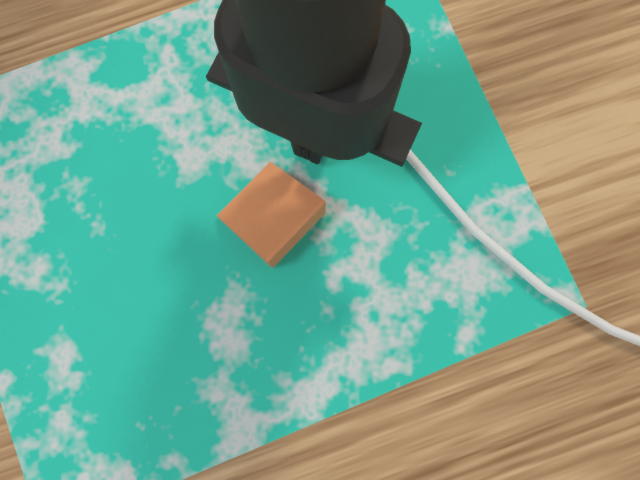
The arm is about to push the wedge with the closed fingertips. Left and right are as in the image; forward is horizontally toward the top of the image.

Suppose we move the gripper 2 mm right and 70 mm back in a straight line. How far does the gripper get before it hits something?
About 16 mm
